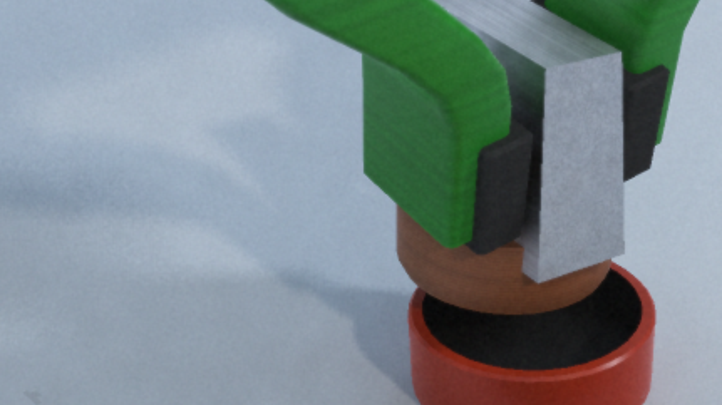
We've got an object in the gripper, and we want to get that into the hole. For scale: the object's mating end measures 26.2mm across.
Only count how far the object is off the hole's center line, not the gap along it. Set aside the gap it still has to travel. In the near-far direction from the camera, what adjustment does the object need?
Move it nearer the camera.

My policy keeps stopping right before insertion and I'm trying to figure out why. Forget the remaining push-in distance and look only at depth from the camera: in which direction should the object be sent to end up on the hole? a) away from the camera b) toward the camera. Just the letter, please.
b

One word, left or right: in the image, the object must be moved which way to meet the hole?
right

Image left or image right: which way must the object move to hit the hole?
Image right

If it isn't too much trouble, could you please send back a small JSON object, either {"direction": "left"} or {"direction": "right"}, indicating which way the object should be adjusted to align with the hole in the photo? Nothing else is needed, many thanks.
{"direction": "right"}

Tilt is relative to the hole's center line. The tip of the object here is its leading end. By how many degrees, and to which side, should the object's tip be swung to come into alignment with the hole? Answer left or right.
3 degrees, right
